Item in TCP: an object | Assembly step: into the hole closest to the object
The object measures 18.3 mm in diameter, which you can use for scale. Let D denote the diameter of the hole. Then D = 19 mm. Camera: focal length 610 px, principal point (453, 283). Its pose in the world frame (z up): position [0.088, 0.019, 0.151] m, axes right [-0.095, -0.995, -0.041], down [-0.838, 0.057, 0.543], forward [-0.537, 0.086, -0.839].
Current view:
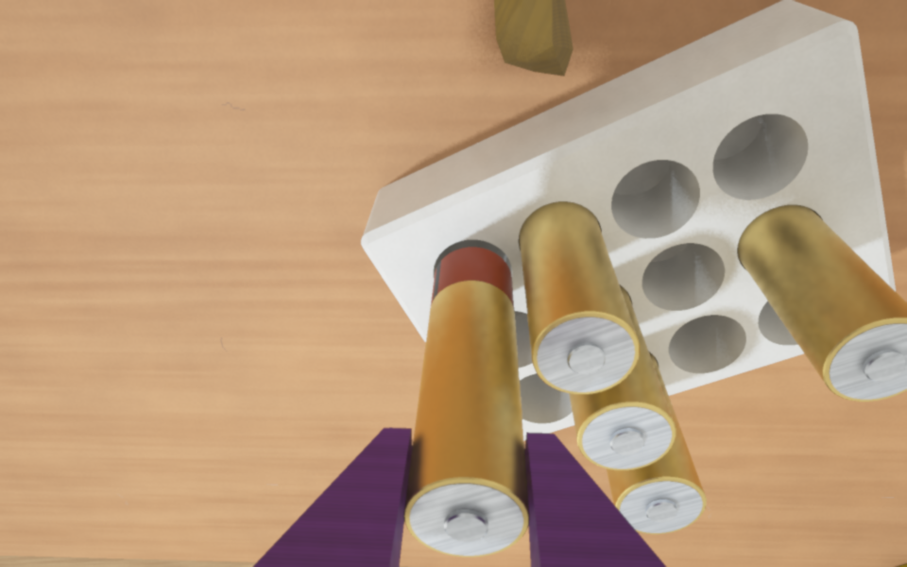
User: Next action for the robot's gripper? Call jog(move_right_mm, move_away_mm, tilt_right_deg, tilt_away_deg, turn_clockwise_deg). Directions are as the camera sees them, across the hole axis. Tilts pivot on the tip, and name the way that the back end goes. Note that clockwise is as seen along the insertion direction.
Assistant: jog(-0.1, 0.1, 0, 0, 0)
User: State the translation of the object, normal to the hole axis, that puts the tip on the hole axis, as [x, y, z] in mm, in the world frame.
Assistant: [-0.1, 0.1, 0.0]
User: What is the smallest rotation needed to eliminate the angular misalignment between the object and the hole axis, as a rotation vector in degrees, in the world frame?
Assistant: [0, 0, 0]
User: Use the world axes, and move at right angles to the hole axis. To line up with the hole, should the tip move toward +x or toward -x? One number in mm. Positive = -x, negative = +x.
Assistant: 0.1
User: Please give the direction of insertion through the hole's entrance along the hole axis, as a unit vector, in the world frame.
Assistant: [0.00, 0.00, -1.00]
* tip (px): (472, 280)
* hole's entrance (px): (472, 274)
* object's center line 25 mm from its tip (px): (471, 347)
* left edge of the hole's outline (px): (433, 273)
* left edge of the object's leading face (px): (434, 279)
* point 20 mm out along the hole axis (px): (471, 324)
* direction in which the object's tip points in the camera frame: [0.04, -0.54, 0.84]
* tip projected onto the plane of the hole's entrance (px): (473, 274)
